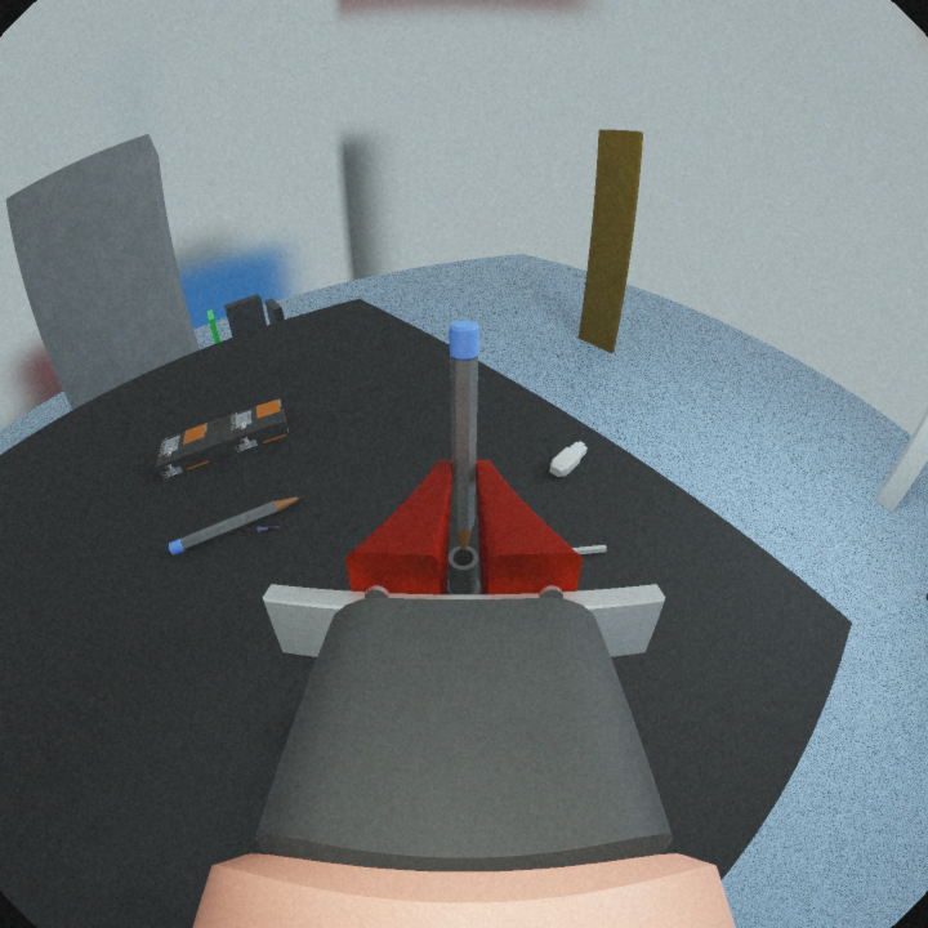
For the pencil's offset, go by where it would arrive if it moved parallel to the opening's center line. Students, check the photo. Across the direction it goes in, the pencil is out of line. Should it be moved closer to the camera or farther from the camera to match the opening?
Farther
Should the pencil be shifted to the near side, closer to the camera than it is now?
No
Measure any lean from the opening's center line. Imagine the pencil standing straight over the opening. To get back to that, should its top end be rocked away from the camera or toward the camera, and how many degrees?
Toward the camera, 3 degrees.
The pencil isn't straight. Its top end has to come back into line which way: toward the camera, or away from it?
toward
